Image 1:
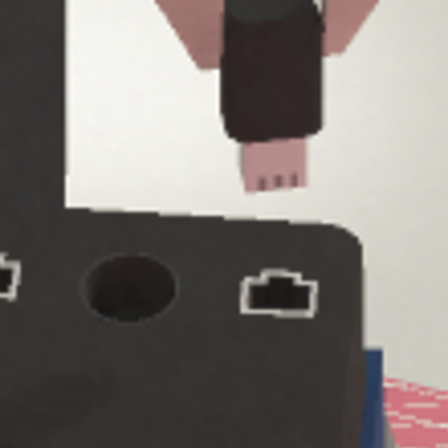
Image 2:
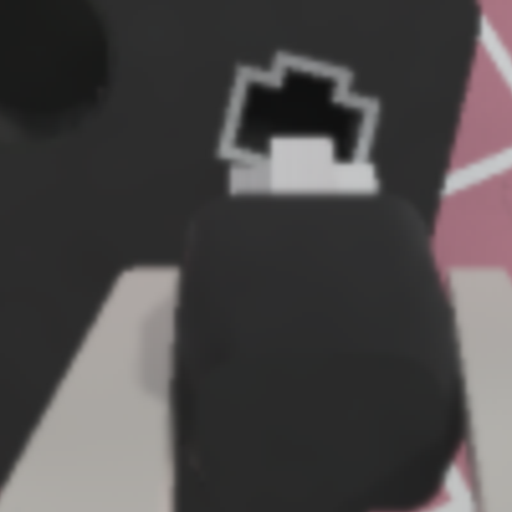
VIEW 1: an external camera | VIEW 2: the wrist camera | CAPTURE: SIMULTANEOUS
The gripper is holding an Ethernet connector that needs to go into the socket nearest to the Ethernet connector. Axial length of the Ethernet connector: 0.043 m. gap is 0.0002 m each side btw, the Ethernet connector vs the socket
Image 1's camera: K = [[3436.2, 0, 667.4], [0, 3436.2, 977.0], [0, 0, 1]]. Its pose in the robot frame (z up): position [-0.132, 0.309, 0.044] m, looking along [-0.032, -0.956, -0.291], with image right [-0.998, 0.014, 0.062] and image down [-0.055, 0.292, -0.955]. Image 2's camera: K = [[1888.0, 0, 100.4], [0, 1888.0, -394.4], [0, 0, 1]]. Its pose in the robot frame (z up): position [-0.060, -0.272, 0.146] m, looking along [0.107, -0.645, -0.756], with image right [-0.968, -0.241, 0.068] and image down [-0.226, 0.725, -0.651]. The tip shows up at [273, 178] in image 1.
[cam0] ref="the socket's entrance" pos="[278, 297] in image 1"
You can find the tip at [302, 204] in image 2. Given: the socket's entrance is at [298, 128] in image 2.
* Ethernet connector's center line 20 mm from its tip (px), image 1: [272, 98]
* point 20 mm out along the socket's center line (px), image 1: [274, 220]
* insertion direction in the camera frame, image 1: [-0.06, 0.55, 0.83]
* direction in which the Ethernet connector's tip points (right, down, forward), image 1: [-0.09, 0.51, 0.85]
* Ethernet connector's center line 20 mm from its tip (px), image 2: [310, 292]
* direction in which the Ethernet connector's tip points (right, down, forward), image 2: [0.08, -0.01, 1.00]
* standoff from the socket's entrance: 30.0 mm
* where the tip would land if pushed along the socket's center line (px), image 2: [301, 120]
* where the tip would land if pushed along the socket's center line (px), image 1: [279, 294]
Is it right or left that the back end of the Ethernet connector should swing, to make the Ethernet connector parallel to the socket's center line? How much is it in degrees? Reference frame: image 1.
left, 1°
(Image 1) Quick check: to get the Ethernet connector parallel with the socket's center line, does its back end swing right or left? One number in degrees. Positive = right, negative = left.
-1
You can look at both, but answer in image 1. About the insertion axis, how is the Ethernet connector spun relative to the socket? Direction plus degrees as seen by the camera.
CCW 15°
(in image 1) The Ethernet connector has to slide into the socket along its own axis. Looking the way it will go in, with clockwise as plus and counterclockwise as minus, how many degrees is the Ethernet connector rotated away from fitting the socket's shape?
-15°
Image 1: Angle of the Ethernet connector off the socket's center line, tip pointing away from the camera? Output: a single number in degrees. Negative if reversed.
+2
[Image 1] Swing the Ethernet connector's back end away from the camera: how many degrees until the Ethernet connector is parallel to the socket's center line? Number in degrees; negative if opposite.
+2
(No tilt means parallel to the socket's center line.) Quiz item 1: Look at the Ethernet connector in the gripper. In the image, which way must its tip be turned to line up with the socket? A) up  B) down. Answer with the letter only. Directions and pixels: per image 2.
B
